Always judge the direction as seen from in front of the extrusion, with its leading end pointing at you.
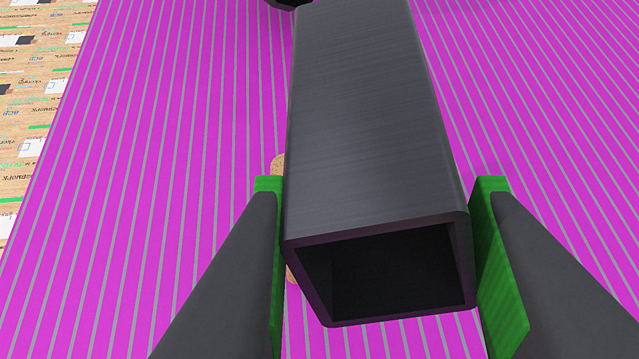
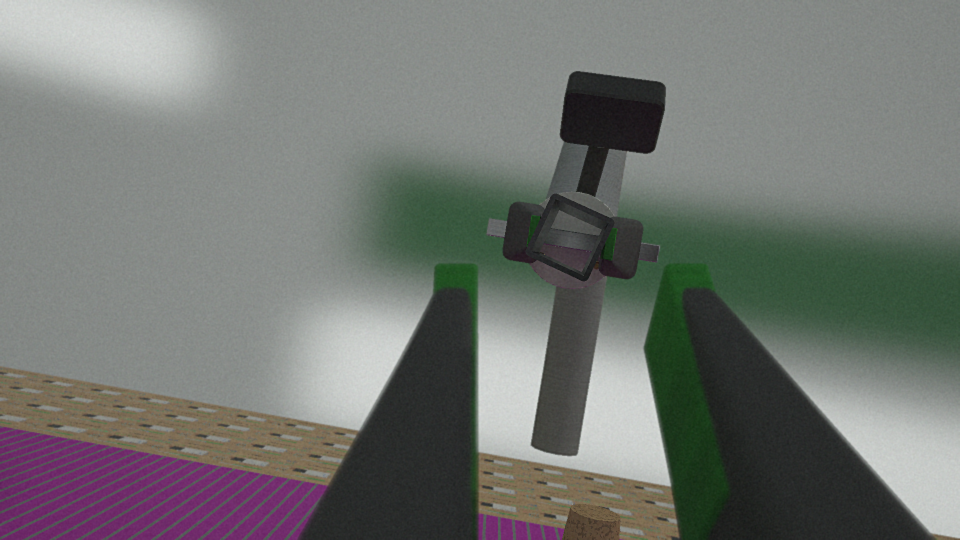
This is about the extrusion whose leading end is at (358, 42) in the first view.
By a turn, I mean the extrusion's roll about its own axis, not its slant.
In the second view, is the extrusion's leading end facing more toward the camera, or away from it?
toward
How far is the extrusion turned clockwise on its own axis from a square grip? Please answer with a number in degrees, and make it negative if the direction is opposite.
16
